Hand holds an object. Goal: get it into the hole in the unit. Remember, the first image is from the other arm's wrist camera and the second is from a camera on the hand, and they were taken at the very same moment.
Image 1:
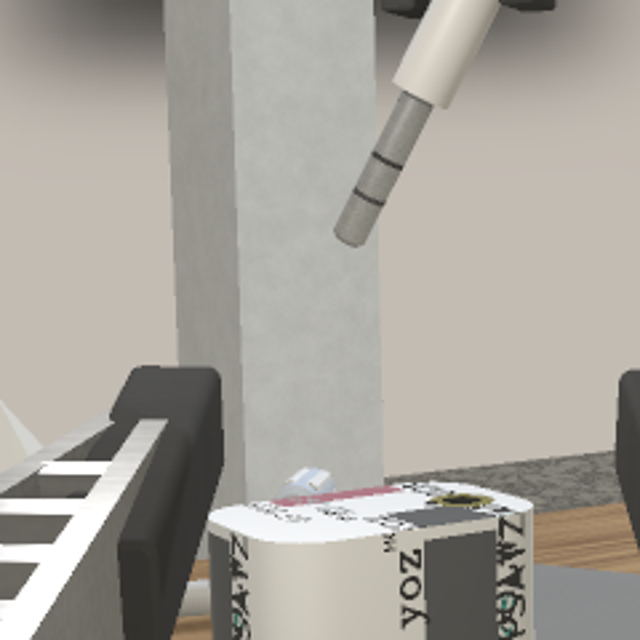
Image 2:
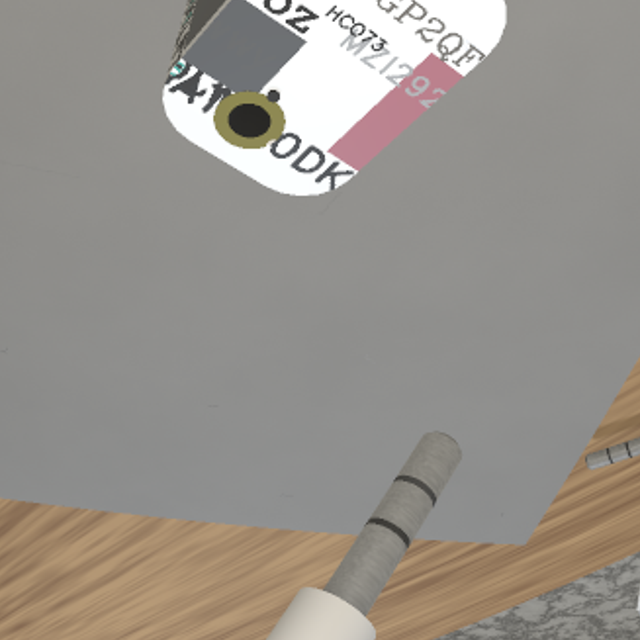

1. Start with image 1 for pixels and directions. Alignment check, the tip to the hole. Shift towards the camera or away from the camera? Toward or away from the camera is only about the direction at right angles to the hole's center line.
Towards
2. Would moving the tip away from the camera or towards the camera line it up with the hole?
Towards
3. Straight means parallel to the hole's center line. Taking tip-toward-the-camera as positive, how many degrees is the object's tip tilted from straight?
-11 degrees
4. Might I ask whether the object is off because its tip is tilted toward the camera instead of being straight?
No
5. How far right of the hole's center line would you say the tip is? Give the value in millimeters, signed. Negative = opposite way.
-19.5
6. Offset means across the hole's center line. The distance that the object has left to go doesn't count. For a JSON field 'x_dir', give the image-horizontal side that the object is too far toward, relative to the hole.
left
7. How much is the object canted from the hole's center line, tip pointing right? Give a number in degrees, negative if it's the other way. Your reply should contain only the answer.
-28
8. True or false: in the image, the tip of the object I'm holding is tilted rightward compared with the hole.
False
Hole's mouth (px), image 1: [461, 500]
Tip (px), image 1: [346, 241]
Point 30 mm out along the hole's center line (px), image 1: [459, 322]
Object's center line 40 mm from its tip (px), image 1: [445, 43]
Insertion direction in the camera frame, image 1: [0.02, 0.99, 0.15]
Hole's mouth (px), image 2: [249, 120]
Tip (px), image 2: [444, 443]
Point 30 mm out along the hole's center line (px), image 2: [231, 259]
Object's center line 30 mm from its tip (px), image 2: [336, 615]
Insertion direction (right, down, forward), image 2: [0.00, -0.74, 0.68]
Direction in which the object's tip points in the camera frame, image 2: [0.49, -0.64, 0.59]
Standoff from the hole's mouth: 42.8 mm
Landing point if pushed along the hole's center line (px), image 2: [428, 231]
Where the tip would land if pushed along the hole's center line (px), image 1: [351, 469]
